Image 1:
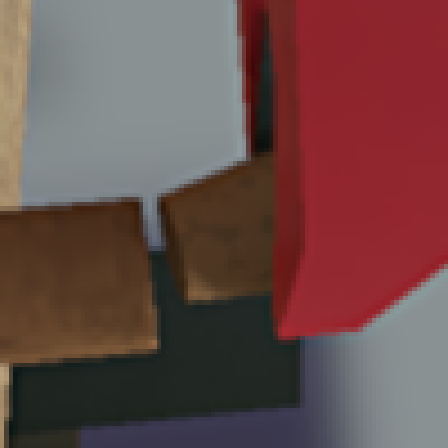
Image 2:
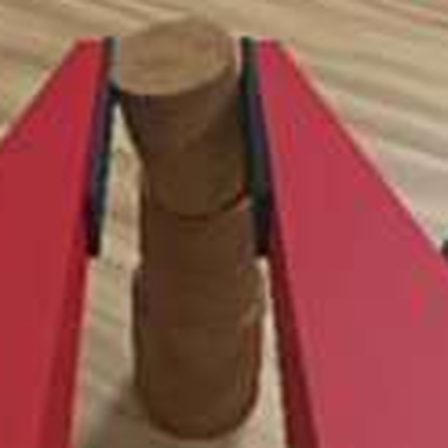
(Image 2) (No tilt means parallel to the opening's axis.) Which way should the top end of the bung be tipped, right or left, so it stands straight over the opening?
It should be tipped right.
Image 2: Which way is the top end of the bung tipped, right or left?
It's tipped left.
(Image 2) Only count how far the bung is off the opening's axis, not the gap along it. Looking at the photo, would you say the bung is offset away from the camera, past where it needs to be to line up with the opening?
No
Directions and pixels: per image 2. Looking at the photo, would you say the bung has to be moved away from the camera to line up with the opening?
Yes
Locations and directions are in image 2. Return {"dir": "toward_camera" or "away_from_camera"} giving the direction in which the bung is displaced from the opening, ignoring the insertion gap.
{"dir": "toward_camera"}
